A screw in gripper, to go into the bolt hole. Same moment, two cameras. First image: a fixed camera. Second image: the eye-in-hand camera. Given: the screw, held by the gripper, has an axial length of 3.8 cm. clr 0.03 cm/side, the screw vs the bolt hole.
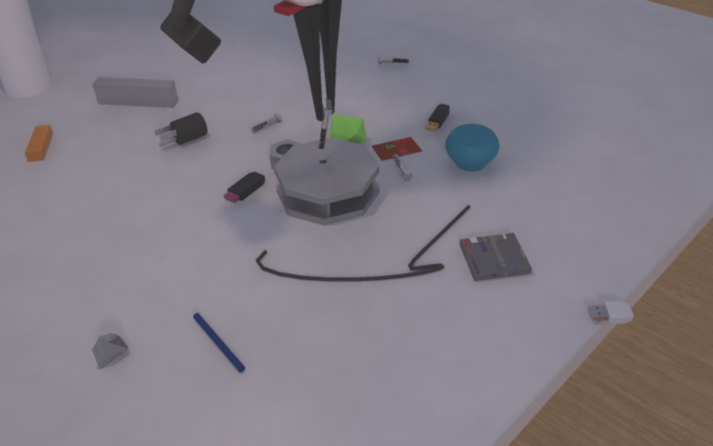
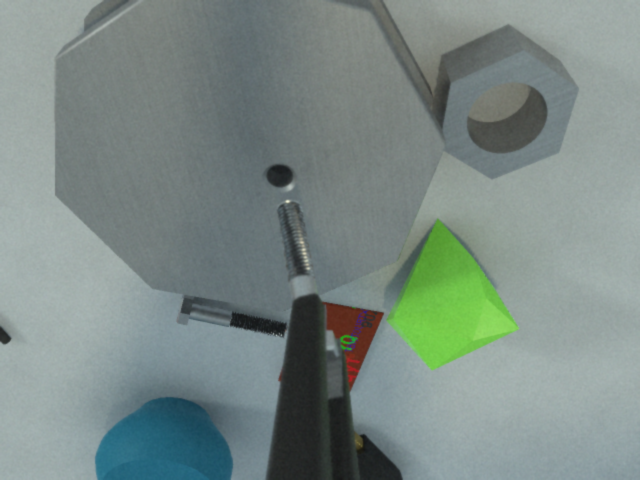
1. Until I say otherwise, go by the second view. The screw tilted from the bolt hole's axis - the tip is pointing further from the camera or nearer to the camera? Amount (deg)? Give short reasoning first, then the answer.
If it were straight, the screw would be seen about 36° from end-on
It's seen about 56° from end-on
Its back end leans 56 - 36 = 20° further from the camera, so its tip points nearer to the camera
Final answer: Nearer, 20°
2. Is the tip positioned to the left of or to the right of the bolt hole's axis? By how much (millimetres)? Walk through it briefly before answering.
Tip at (288, 206), bolt hole at (279, 178)
Gap along the axis ≈ 11.9 mm
Pushed straight in, it lands at (290, 178)
Its miss has a component of 11.0 px to the right
Scale that way ≈ 4.04 px/mm
Offset = 11.0 / 4.04 = 2.7 mm
Final answer: Right, 2.7 mm
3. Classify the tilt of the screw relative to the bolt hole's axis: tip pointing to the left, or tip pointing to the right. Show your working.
Tip at (288, 206)
20 mm back along its center line: (302, 281)
If it were straight, that would be at (285, 262)
The difference has a component of 19.0 px to the right
At about 4.66 px/mm, that's 19.0 / 4.66 = 4.1 mm
Its back end leans asin(4.1 / 20) = 12° that way, so its tip points to the left
Final answer: Left
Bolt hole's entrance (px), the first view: (323, 161)
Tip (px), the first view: (321, 149)
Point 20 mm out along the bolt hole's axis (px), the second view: (275, 227)
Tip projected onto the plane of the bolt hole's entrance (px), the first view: (321, 159)
